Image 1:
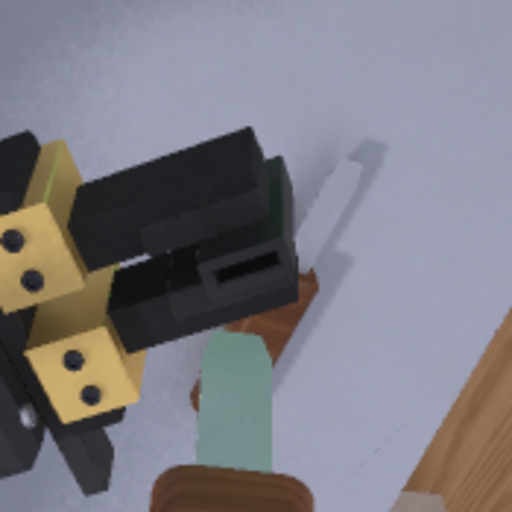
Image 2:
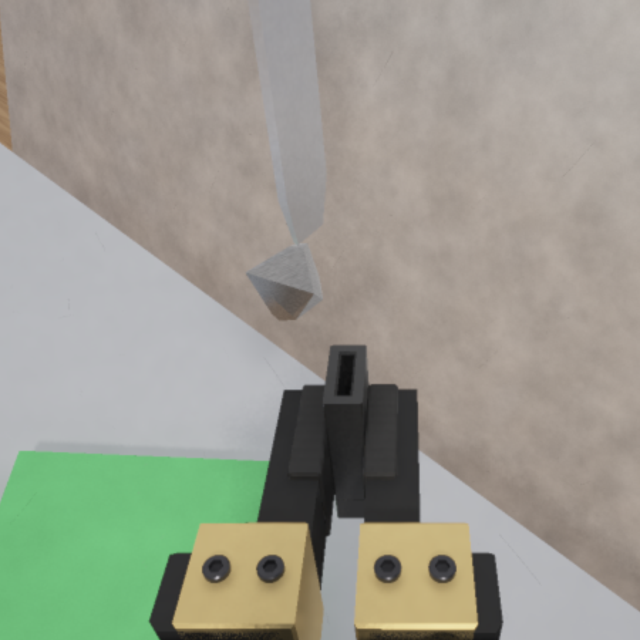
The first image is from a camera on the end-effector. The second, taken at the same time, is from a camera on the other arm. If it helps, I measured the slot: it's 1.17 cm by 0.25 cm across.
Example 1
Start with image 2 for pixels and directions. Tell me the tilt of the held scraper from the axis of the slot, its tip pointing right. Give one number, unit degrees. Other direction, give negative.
0

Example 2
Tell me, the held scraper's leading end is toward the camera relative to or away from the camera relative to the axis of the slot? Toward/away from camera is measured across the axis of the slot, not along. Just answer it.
Away

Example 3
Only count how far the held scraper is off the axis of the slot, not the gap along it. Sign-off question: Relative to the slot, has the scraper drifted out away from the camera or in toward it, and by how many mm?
Out away from the camera, 0.9 mm

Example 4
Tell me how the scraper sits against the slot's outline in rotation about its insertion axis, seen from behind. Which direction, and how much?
Clockwise, 26 degrees

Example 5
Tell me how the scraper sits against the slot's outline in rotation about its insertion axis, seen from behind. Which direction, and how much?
Clockwise, 26 degrees
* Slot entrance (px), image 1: x=246, y=269
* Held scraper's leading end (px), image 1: x=237, y=334
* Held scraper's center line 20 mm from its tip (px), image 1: x=235, y=403
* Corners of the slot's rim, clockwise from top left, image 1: x=213, y=272, x=275, y=252, x=279, y=265, x=218, y=285
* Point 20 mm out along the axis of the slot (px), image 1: x=245, y=326
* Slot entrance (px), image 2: x=345, y=372
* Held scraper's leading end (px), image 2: x=308, y=233
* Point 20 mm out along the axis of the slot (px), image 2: x=337, y=284
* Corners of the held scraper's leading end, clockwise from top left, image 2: x=294, y=243, x=319, y=223, x=323, y=224, x=298, y=245
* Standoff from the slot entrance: 29.5 mm
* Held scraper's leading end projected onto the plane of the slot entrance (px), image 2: x=325, y=371
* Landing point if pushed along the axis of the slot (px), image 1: x=240, y=249

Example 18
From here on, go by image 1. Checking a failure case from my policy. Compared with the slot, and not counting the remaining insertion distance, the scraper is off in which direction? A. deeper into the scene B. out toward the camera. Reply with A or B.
B
